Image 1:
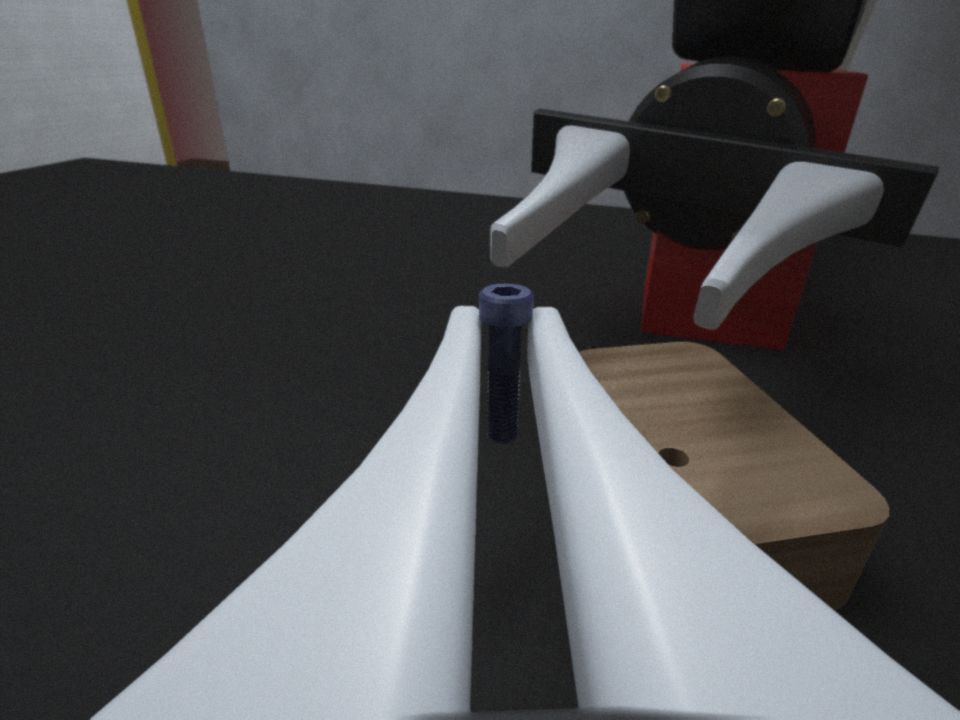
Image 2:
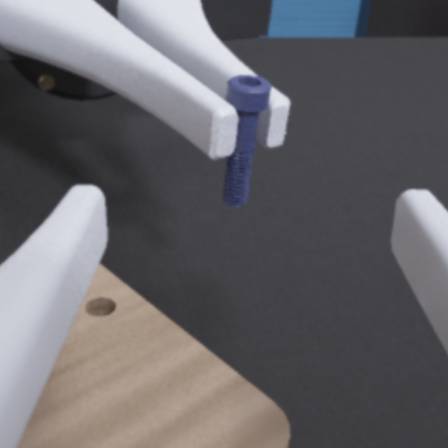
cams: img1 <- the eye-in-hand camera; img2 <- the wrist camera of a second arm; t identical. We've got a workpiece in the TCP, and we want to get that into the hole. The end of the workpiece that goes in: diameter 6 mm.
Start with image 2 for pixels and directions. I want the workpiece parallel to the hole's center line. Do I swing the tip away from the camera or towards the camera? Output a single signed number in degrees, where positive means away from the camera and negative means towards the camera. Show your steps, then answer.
If it were straight, the workpiece would be seen about 61° from end-on
It's seen about 59° from end-on
Its tail end leans 61 - 59 = 2° towards the camera, so its tip points away from the camera
So: -2

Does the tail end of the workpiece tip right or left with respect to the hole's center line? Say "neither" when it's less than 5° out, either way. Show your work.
Tip at (234, 200)
20 mm back along its center line: (244, 122)
If it were straight, that would be at (241, 119)
The difference has a component of 3.0 px right
At about 4.62 px/mm, that's 3.0 / 4.62 = 0.6 mm
Its tail end leans asin(0.6 / 20) = 2° that way, so its tip points left
So: neither

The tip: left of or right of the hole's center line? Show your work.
Tip at (234, 200), hole at (100, 306)
Gap along the axis ≈ 11.7 mm
Pushed straight in, it lands at (231, 242)
Its miss has a component of 128.0 px right
Scale that way ≈ 4.47 px/mm
Offset = 128.0 / 4.47 = 28.6 mm
So: right

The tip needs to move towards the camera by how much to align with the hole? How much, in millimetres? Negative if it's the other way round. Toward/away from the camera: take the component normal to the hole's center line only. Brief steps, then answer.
Image 2: tip at (234, 200), hole at (100, 306)
Image 1: tip at (502, 435), hole at (673, 457)
Let g be the gap along the axis, d the offset away from image 2's camera, and s the offset to the right in image 2
s ≈ 28.6 mm
In image 2 it looks 22.6 mm out along the axis: 0.79 g + 0.61 d - 0.08 s = 22.6
In image 1 it looks -4.2 mm out along the axis: 0.81 g - 0.59 d + 0.05 s = -4.2
Solving: g = 11.7 mm, d = 25.6 mm
So: 25.6
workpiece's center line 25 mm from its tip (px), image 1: (505, 313)
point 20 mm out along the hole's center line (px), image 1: (691, 377)
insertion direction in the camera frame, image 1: [-0.01, 0.87, 0.49]
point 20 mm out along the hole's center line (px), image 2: (96, 223)
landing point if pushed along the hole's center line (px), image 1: (500, 482)

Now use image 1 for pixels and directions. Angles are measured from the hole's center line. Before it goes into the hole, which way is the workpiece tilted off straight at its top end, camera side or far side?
Far side

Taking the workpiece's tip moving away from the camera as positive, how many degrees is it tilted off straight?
-3°

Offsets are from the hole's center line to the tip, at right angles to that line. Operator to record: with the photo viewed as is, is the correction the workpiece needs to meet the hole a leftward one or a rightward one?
Rightward

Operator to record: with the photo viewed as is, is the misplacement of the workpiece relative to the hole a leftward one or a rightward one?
Leftward
